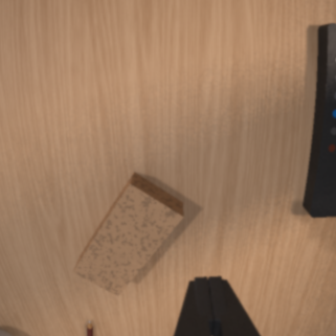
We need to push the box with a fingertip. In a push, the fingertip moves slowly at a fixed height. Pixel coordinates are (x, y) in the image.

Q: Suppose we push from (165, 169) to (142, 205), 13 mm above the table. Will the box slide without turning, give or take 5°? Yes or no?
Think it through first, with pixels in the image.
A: In the image, it goes mostly down.
The center of mass is at (124, 239).
The push's line passes through the center of mass.
Pushing down, through the center of mass, slides it with almost no turn.
Answer: Yes
